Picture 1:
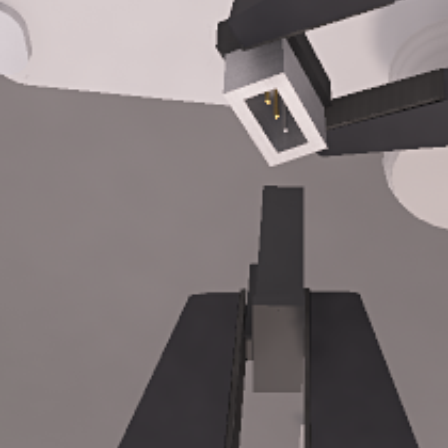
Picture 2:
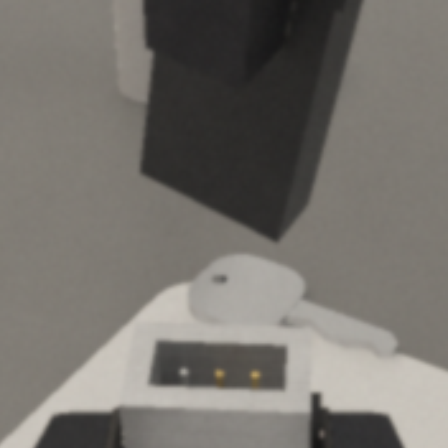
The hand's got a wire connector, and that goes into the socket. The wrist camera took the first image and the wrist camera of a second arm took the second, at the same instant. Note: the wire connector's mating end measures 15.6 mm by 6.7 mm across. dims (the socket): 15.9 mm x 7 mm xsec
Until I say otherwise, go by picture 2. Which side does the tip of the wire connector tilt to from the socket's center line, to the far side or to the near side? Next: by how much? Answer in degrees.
3.4° to the far side
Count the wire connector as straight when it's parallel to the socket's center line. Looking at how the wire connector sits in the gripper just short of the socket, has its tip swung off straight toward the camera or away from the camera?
Its tip has swung 3.4° away from the camera.
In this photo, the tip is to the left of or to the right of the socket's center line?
right
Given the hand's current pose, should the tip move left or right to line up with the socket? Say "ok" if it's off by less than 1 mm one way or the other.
left
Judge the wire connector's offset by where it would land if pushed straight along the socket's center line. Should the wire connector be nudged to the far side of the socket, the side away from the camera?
Yes
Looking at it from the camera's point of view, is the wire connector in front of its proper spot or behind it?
front
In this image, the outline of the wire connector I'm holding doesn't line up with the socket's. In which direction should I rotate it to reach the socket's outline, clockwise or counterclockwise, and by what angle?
Counterclockwise, 25.1°.
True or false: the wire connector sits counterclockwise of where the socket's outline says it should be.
False.
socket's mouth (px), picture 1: (276, 121)
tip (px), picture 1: (282, 222)
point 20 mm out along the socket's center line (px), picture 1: (278, 196)
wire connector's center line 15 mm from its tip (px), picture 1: (280, 283)
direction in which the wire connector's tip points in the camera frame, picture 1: [-0.02, -0.49, 0.87]
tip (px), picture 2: (223, 191)
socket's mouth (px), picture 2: (219, 365)
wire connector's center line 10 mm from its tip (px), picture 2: (238, 112)
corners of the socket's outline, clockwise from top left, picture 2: (155, 339), (287, 344), (285, 391), (147, 386)
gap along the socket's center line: 28.0 mm
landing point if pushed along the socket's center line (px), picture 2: (232, 375)
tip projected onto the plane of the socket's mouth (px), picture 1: (280, 113)
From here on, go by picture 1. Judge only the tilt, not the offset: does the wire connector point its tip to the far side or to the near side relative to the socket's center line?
far side
